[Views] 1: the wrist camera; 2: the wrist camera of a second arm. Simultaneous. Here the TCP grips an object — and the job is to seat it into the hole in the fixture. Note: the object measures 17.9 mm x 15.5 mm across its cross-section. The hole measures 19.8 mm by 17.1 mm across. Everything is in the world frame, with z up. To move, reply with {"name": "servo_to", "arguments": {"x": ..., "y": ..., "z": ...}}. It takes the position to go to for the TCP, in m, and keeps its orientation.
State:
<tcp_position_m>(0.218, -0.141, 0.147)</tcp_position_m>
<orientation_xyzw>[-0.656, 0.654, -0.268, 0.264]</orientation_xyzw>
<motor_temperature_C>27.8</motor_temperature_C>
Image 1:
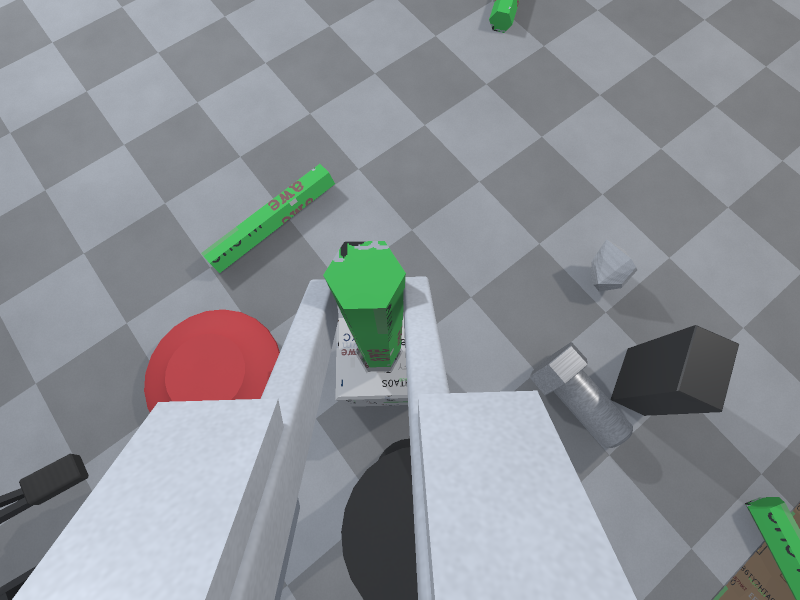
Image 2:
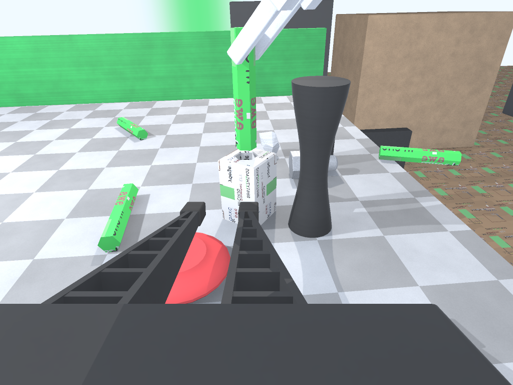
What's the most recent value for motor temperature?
27.8 C
